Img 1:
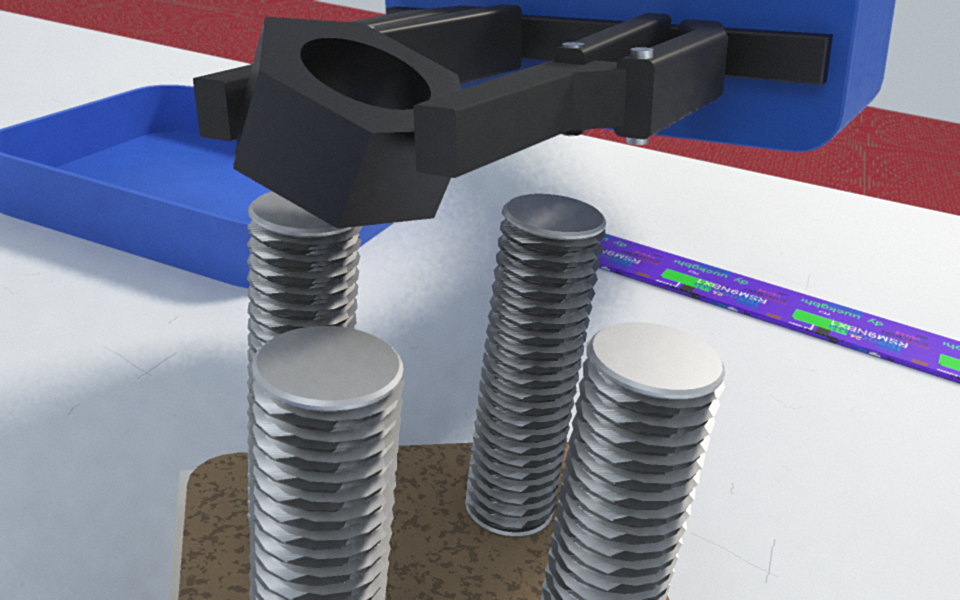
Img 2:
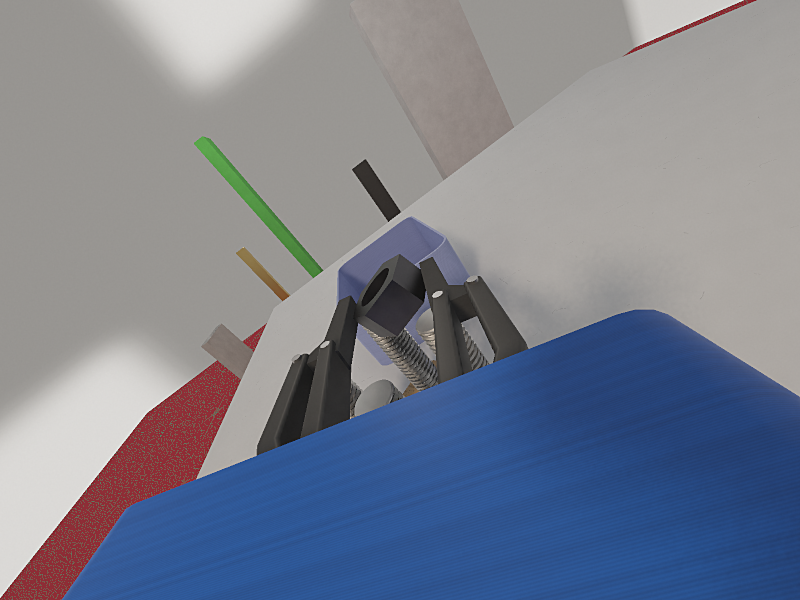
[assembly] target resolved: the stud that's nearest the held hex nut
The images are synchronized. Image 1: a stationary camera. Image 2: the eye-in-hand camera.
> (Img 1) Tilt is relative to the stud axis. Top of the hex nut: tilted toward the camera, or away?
Toward
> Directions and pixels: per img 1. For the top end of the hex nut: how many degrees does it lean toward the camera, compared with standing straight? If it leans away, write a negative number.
+11°
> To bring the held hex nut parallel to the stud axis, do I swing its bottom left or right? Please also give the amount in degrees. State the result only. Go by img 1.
14° right
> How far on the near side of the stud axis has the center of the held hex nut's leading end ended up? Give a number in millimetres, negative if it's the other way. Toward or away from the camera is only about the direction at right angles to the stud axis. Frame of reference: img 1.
9
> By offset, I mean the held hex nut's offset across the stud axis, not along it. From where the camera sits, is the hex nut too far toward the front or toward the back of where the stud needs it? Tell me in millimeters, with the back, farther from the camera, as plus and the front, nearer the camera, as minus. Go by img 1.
-9 mm
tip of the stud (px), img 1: (305, 207)
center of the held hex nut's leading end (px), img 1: (335, 164)
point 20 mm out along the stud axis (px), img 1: (308, 114)
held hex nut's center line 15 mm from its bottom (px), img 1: (358, 97)
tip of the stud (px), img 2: (432, 317)
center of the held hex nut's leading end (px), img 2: (404, 306)
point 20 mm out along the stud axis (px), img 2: (412, 291)
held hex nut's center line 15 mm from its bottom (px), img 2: (382, 292)
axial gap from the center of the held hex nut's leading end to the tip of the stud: 13 mm
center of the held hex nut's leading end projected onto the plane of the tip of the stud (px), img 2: (416, 323)
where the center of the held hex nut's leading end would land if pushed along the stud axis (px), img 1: (333, 225)
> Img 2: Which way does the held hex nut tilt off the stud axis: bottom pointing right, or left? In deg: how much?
17° right
